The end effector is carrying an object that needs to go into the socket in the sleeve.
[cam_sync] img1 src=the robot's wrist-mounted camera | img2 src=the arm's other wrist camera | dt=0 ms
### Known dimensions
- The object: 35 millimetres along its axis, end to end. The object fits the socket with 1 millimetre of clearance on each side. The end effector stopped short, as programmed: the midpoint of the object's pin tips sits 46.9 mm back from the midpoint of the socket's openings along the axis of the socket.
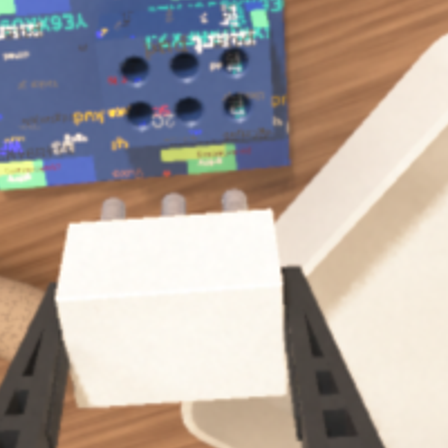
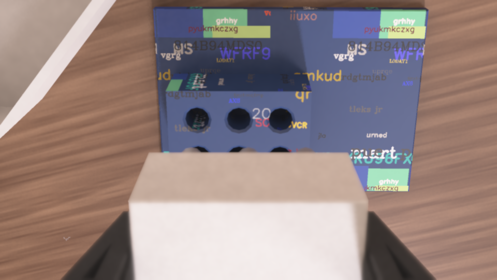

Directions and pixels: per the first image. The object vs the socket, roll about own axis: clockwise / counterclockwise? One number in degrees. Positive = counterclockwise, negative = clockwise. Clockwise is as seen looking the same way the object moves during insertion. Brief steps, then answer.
Across its leading end, its midline runs from x=109, y=232 to x=244, y=223
Matched to the socket, that would run from x=109, y=232 to x=244, y=223
So it's rolled about 0°
So: 0

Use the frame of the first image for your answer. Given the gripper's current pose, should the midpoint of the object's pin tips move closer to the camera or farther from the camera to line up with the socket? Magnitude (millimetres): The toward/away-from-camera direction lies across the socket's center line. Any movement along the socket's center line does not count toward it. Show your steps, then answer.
The first image: leading end at x=176, y=228, socket at x=186, y=89
The second image: leading end at x=248, y=184, socket at x=238, y=139
Let g be the gap along the axis, d the offset away from the first image's camera, and s the offset to the right in the first image
s ≈ -3.2 mm
In the first image it looks 27.9 mm out along the axis: 0.42 g + 0.91 d + 0.02 s = 27.9
In the second image it looks 9.3 mm out along the axis: 0.38 g - 0.93 d + 0.03 s = 9.3
Solving: g = 46.9 mm, d = 9.1 mm
So: 9.1 mm closer

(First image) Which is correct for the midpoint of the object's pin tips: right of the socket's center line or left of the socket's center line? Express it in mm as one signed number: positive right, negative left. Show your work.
Leading end at x=176, y=228, socket at x=186, y=89
Gap along the axis ≈ 46.9 mm
Pushed straight in, it lands at x=174, y=122
Its miss has a component of 13.2 px left
Scale that way ≈ 4.08 px/mm
Offset = 13.2 / 4.08 = 3.2 mm
So: -3.2

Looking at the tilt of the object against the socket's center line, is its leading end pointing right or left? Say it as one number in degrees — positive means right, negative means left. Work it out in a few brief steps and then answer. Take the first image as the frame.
Leading end at x=176, y=228
30 mm back along its center line: x=175, y=330
If it were straight, that would be at x=178, y=324
The difference has a component of 3.1 px left
At about 5.77 px/mm, that's 3.1 / 5.77 = 0.5 mm
Its back end leans asin(0.5 / 30) = 1° that way, so its leading end points right
So: 1

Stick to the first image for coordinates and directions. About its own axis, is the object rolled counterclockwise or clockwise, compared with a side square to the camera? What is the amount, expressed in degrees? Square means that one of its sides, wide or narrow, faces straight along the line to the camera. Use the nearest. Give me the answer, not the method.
6° counterclockwise

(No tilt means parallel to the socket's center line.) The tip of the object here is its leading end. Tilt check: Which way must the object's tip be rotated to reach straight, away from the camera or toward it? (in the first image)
The tip must be rotated 2° away from the camera.

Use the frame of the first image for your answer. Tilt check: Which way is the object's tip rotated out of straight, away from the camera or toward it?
The tip is rotated 2° toward the camera.
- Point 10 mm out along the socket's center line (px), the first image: x=187, y=107
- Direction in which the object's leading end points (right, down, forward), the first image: [-0.01, -0.48, 0.88]
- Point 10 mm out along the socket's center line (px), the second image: x=237, y=152
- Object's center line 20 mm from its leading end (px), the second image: x=248, y=228
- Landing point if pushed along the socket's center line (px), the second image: x=251, y=111
